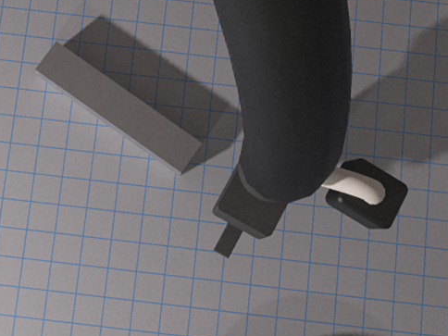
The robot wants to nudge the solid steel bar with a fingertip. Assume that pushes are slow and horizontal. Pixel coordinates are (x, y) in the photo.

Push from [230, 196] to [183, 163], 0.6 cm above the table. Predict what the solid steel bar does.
It slides along with almost no turn.
